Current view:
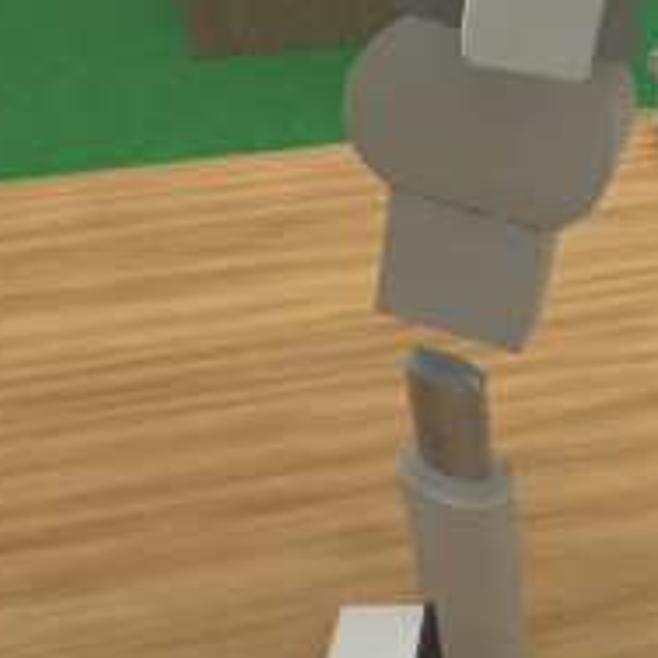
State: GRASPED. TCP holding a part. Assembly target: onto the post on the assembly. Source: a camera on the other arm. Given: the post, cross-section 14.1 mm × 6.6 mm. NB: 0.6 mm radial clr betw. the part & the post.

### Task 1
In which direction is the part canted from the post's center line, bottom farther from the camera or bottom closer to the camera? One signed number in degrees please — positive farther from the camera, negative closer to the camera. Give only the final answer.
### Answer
-4.4

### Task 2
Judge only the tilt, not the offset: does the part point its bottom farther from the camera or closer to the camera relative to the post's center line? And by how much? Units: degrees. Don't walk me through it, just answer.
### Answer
4.4° closer

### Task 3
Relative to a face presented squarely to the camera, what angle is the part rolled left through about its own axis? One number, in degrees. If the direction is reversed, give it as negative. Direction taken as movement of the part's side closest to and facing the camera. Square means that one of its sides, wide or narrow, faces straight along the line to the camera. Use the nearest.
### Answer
12.2

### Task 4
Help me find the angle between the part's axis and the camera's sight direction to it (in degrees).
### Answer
57.7

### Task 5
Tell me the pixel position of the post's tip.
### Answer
[442, 360]

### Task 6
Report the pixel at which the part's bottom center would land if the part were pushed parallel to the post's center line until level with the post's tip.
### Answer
[466, 368]

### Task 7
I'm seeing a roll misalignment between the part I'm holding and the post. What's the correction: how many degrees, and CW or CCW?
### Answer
18.3° CW

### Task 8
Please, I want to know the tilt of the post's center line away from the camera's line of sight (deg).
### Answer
49.4

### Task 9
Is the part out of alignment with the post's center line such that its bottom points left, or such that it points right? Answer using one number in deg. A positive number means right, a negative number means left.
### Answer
-13.2

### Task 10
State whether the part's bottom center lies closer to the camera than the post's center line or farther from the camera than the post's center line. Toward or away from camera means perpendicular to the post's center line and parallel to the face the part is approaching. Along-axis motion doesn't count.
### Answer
closer

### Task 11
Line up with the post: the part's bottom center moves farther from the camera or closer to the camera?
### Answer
farther

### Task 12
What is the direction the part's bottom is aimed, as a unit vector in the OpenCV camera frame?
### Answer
[-0.20, 0.84, 0.50]

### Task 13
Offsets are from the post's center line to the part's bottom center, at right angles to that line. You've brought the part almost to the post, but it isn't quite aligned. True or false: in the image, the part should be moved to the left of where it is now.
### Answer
True

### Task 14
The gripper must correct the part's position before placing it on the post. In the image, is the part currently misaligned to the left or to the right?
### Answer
To the right
